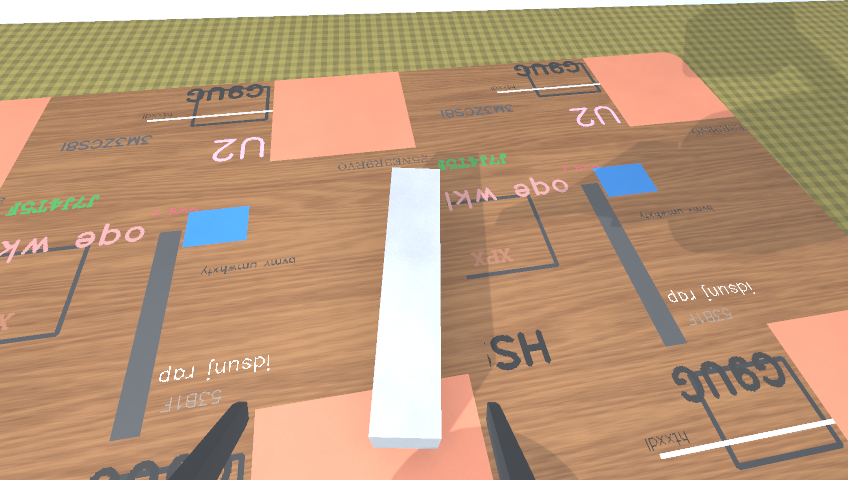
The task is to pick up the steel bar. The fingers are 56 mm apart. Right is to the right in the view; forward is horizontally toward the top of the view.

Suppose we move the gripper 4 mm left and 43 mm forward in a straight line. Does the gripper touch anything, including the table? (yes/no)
no
